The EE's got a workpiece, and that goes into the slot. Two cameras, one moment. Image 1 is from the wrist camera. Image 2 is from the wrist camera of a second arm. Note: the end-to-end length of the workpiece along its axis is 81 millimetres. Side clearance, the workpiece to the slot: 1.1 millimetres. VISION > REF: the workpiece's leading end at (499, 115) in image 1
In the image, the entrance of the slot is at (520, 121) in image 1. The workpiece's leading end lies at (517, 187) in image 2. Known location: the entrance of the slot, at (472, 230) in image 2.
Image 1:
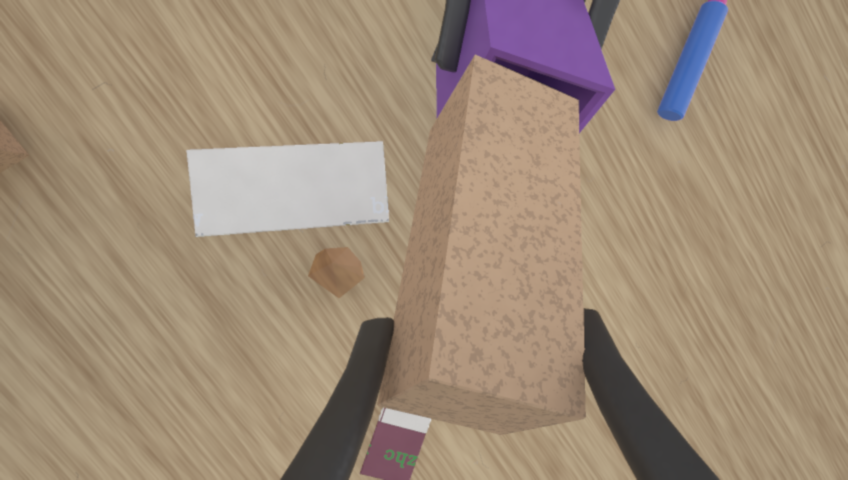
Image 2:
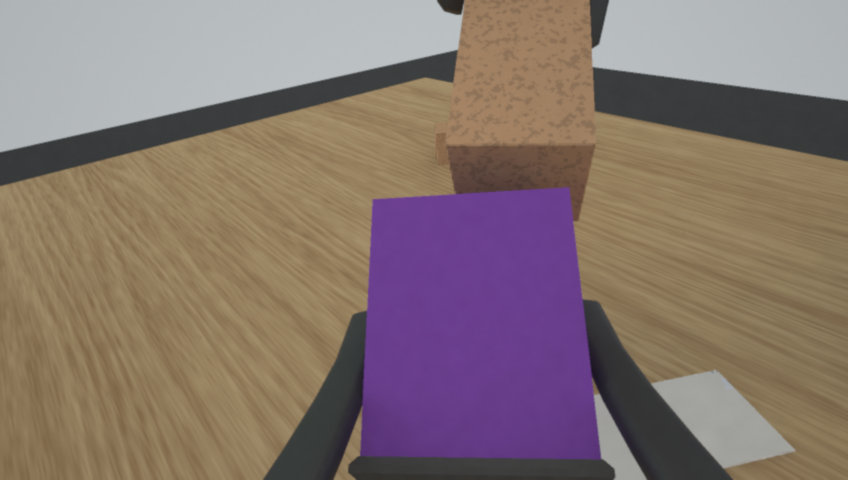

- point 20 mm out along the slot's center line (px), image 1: (528, 169)
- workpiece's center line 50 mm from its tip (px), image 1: (484, 273)
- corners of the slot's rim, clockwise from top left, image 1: (496, 61), (597, 95), (539, 169), (451, 145)
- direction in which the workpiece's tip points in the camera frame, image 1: [0.15, -0.85, 0.51]
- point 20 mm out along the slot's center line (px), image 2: (470, 158)
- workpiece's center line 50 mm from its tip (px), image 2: (524, 38)
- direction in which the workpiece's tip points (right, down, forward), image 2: [-0.13, 0.88, -0.46]
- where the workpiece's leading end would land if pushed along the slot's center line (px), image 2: (520, 218)
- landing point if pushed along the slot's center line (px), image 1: (496, 97)
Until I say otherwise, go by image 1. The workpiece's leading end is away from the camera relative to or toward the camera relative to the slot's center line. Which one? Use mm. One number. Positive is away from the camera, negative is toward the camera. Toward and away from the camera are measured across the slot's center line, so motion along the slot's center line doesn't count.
-10.9
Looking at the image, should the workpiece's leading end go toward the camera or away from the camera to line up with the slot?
away
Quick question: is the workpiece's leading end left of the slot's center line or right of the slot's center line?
left
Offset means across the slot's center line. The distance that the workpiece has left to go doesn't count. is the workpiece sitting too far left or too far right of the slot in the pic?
too far left
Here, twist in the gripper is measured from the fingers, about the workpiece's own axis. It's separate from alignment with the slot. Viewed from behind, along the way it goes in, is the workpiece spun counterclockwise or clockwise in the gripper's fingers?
clockwise
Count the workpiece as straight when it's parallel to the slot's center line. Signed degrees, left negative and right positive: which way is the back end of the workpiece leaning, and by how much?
-9°
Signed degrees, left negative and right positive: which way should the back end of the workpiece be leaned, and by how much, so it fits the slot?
+9°
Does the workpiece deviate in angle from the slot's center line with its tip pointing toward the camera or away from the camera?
toward
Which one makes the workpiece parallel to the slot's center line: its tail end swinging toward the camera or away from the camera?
toward
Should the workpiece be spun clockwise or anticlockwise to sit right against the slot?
anticlockwise
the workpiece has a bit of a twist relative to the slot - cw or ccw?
cw
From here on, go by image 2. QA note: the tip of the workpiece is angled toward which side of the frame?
Left
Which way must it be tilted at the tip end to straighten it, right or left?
right
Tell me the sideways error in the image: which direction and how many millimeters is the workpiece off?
Right, 11.0 mm
